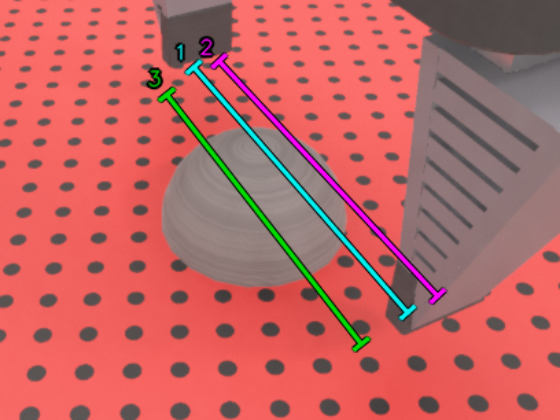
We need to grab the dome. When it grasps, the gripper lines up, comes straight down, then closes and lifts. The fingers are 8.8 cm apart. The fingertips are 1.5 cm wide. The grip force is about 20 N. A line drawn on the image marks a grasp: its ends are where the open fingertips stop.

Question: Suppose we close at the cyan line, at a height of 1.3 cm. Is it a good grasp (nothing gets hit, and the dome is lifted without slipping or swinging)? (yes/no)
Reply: no
